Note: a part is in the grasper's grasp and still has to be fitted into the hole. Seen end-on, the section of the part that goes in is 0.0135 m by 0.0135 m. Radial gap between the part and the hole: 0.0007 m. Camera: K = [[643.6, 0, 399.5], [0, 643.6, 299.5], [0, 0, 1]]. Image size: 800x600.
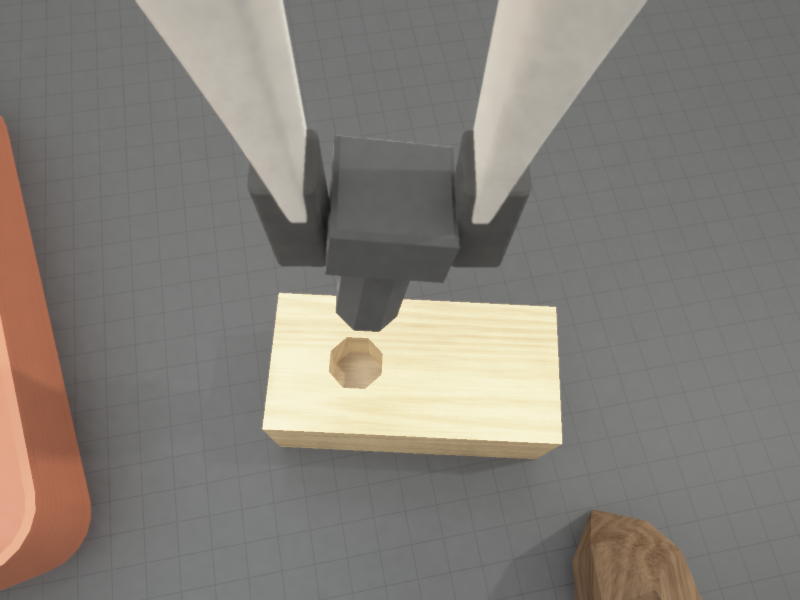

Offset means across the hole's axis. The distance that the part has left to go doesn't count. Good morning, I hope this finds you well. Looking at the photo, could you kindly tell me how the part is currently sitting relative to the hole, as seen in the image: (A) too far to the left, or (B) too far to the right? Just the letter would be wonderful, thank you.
B
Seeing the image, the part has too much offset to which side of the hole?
The right
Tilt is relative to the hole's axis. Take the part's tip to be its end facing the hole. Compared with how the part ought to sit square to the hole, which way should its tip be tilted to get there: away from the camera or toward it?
Away from the camera
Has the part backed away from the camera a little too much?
Yes
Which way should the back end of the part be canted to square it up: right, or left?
It should be canted left.
